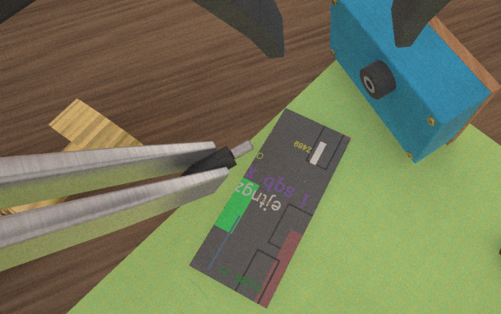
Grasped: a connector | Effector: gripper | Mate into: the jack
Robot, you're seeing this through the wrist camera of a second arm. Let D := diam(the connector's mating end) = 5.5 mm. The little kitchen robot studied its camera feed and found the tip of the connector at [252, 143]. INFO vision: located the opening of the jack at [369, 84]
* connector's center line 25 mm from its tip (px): [204, 170]
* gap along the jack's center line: 69 mm
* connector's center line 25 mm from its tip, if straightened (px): [204, 170]
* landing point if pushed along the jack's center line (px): [365, 80]
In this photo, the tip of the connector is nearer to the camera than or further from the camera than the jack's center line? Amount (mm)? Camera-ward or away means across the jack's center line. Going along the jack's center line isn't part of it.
further, 2 mm
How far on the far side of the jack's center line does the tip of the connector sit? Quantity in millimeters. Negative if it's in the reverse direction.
2
